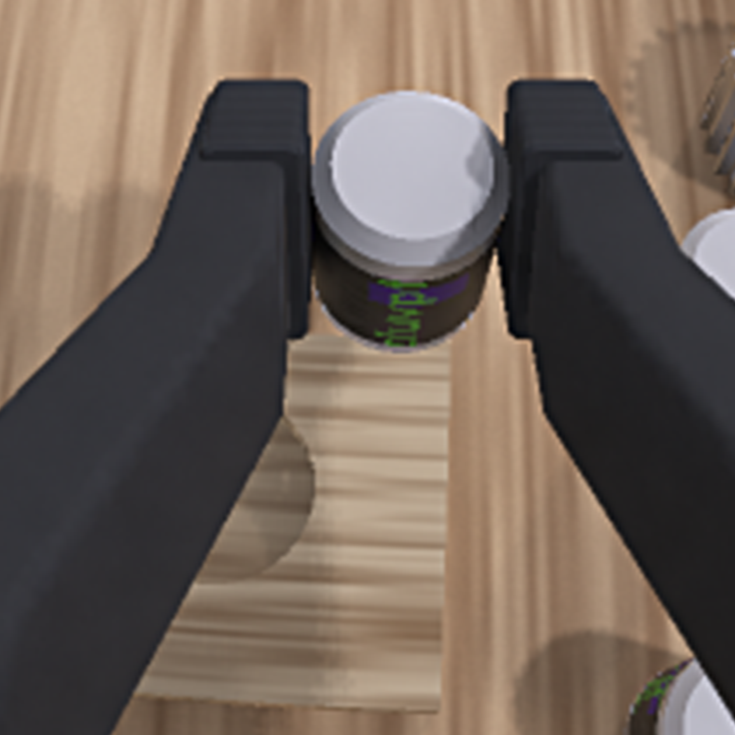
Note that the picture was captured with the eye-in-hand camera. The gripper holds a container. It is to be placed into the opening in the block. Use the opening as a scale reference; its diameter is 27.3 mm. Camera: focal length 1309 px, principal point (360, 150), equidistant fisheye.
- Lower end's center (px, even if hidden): (397, 279)
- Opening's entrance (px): (212, 484)
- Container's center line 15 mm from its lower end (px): (405, 221)
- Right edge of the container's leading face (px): (464, 270)
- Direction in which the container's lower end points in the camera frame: [-0.03, 0.50, 0.86]
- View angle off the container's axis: 25°
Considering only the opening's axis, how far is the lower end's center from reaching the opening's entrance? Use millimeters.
Hard to tell from nearly end-on: roughly 24 to 43 mm. A side view would help.
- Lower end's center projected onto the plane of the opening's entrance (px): (392, 352)
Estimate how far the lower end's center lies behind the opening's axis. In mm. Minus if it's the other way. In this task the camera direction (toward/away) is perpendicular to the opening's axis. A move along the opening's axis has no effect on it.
15
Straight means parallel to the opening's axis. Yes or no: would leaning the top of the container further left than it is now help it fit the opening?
yes
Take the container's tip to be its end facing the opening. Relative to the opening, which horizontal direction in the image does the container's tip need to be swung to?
Right
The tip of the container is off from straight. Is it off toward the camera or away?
toward
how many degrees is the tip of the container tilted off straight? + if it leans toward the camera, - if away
+2°
